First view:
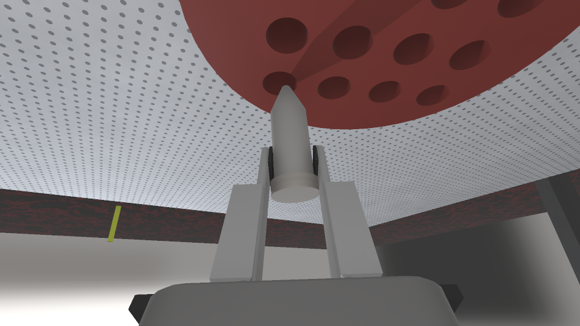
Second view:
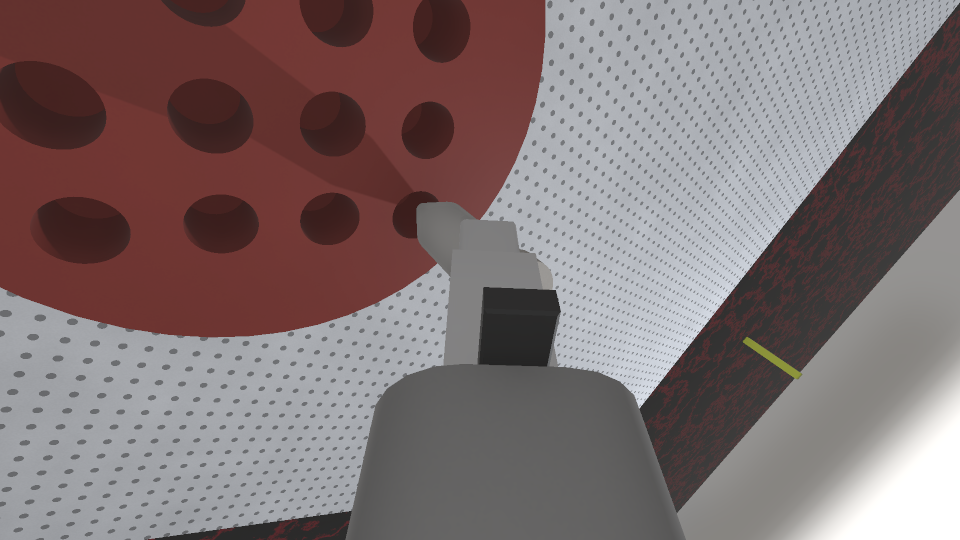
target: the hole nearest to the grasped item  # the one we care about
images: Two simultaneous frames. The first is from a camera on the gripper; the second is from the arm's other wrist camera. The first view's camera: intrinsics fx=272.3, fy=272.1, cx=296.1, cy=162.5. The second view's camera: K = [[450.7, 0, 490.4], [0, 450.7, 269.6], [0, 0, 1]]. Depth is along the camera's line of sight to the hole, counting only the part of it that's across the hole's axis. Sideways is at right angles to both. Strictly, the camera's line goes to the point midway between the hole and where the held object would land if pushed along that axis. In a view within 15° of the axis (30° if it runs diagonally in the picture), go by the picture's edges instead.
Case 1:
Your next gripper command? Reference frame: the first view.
Swing the grasped item's back end 3 degrees left, pivoting on its tip. Shift the grasped item 4 mm left and 2 mm to the near side. Then slide it straight in.
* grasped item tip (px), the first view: x=285, y=88
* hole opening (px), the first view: x=280, y=84
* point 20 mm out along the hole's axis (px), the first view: x=280, y=106
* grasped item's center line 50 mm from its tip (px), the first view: x=291, y=147
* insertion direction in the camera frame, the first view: [-0.04, -0.90, 0.43]
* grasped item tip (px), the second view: x=422, y=209
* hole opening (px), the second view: x=417, y=215
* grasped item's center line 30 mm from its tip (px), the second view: x=450, y=235
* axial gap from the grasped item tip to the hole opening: 2 mm
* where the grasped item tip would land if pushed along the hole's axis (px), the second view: x=420, y=207
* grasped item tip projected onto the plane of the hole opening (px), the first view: x=285, y=85
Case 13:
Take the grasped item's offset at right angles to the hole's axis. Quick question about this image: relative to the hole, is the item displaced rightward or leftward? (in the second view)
It's displaced rightward.
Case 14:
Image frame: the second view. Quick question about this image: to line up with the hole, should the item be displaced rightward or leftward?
It should be displaced leftward.
